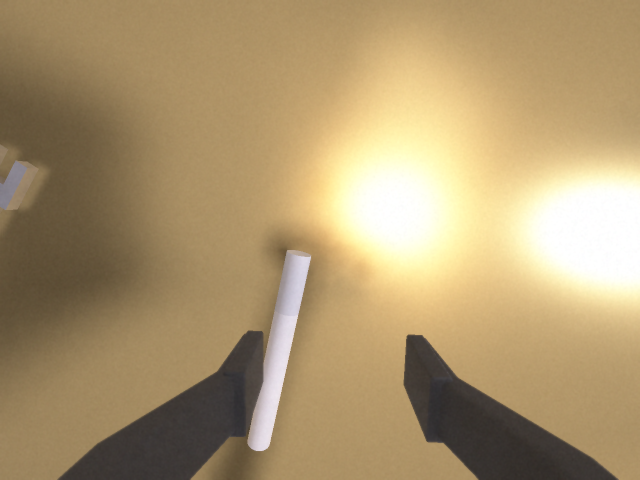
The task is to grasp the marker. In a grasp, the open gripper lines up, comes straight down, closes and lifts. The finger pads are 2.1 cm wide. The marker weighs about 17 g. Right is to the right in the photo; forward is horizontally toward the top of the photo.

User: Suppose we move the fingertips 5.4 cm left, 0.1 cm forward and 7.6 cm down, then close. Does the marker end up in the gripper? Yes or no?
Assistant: No
